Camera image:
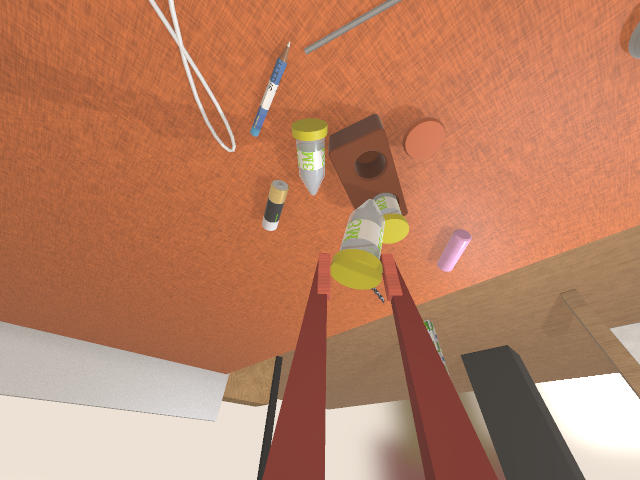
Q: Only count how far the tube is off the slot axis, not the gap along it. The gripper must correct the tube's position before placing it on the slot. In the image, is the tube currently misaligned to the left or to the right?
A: To the left
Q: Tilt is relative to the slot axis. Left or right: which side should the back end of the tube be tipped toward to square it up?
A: Right
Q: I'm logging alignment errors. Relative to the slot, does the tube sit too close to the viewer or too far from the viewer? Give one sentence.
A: It sits too far from the viewer.
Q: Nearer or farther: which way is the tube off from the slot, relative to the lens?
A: Farther
